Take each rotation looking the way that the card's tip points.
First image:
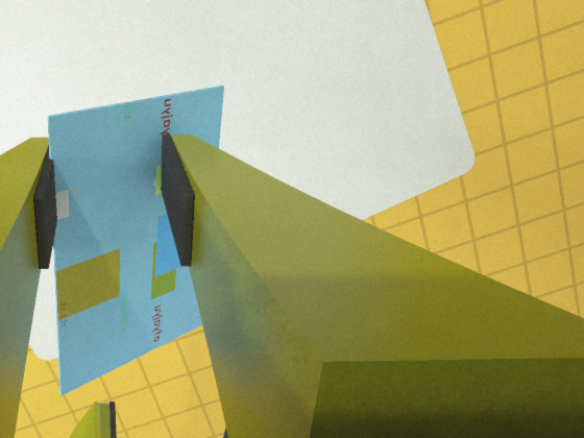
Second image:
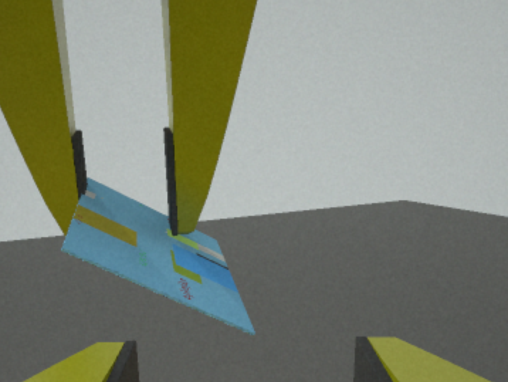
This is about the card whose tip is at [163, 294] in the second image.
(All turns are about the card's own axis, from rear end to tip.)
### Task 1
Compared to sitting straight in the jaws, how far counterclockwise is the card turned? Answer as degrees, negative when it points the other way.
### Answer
29.6
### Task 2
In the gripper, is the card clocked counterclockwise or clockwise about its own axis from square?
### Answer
Counterclockwise
